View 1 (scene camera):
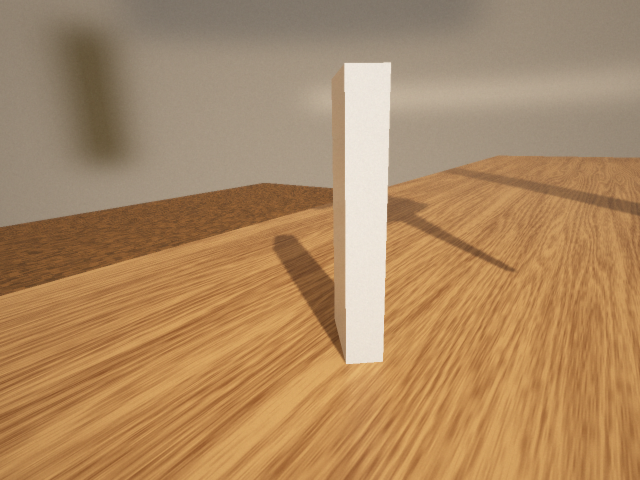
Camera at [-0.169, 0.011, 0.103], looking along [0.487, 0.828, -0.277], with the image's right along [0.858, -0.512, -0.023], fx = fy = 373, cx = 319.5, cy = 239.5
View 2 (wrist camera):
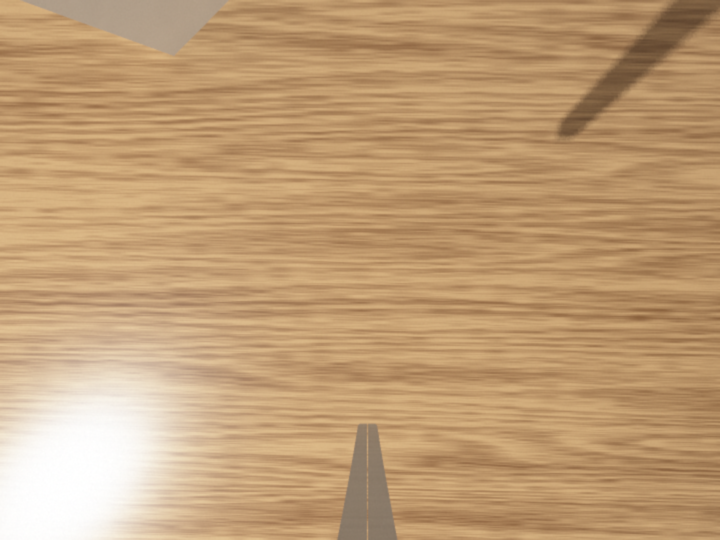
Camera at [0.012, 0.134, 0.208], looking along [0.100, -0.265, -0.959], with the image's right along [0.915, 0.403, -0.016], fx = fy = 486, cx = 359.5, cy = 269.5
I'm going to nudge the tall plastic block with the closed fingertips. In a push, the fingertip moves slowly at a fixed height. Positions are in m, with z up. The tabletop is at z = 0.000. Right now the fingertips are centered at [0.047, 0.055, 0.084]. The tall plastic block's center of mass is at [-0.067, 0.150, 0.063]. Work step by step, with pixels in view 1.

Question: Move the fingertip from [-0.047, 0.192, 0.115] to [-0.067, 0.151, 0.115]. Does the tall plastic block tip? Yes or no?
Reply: Center of mass: [356, 218]
Path: [342, 108] to [356, 101]
The push is 0.115 m up, and the edge of the base is 0.021 m past the center of mass.
Tipping takes table friction over about 0.2, and most tables have more.
Answer: Yes
